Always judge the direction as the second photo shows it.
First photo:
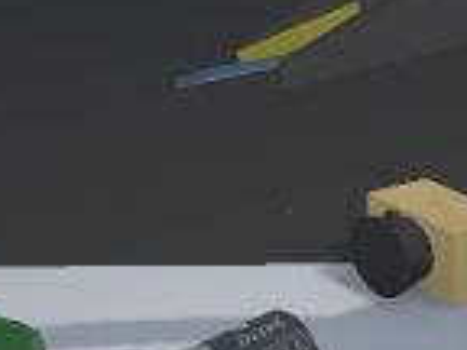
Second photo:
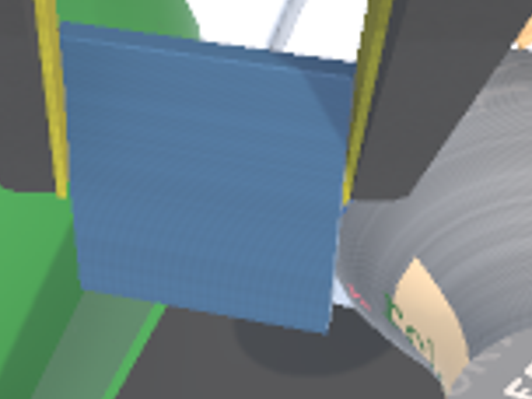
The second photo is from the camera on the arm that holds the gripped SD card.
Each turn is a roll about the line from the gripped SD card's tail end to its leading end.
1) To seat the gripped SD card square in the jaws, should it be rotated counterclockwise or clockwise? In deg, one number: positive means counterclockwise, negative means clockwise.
12.6
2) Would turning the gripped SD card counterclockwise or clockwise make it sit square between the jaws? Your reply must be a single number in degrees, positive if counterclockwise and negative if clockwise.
12.6
